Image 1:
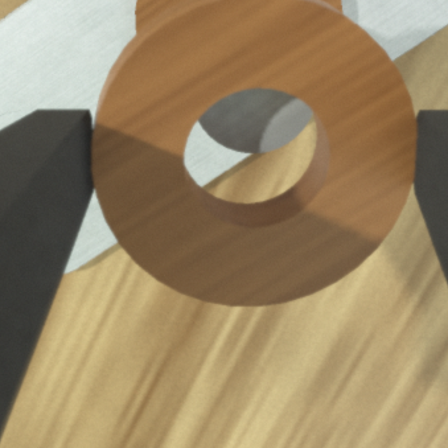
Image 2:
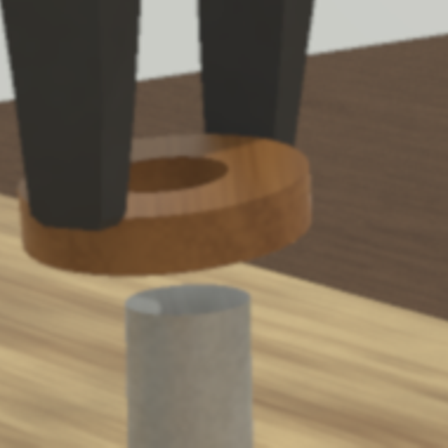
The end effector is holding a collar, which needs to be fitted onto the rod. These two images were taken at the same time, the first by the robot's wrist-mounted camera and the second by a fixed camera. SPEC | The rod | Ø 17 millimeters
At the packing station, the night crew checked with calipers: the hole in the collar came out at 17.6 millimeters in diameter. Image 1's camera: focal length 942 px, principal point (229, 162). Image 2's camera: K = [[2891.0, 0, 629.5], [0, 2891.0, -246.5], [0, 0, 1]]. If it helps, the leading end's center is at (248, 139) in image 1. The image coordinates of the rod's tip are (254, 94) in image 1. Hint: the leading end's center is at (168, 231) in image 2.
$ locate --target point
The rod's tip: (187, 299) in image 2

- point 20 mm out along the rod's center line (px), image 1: (263, 138)
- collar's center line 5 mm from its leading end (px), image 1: (254, 151)
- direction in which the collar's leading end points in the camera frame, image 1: [-0.11, -0.33, 0.94]
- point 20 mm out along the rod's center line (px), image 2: (185, 154)
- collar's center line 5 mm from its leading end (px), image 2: (165, 196)
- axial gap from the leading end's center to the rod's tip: 8.9 mm
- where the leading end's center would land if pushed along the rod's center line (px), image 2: (169, 295)
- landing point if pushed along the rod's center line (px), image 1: (245, 119)
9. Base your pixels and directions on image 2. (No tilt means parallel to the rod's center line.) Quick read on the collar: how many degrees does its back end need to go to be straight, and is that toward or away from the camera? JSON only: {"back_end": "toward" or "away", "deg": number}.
{"back_end": "away", "deg": 4.1}
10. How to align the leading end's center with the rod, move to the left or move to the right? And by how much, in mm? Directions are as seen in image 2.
2.5 mm right
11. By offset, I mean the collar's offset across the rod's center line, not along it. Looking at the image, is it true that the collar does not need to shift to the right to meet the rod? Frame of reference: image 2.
No
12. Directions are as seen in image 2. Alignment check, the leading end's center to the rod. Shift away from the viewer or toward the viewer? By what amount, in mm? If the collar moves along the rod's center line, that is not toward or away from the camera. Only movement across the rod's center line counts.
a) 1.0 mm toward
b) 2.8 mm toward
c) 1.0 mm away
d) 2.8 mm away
b
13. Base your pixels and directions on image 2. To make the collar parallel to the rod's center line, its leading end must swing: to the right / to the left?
left
